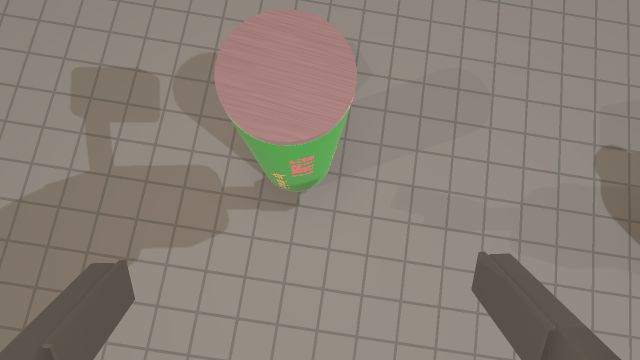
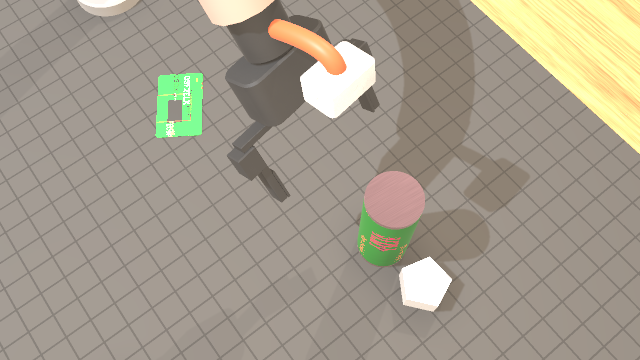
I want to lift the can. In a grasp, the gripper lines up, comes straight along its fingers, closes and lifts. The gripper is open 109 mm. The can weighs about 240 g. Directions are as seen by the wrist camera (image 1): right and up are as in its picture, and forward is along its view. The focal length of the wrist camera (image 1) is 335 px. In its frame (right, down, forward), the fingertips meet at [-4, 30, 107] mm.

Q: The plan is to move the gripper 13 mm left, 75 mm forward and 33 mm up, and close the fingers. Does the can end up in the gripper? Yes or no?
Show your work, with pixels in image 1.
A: Open fingertips: [186, 177] and [387, 174]
Their height above the table: 71 mm
Way in: clear.
The fingers overlap it by 11 mm from their tips.
They only catch its edge, so the first finger pushes it aside.
Answer: No

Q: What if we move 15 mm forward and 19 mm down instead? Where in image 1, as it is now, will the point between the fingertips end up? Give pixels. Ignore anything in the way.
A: [308, 315]

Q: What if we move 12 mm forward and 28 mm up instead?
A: [308, 185]

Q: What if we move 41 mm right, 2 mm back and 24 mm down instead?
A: [439, 352]

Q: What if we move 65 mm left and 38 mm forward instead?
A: [160, 250]
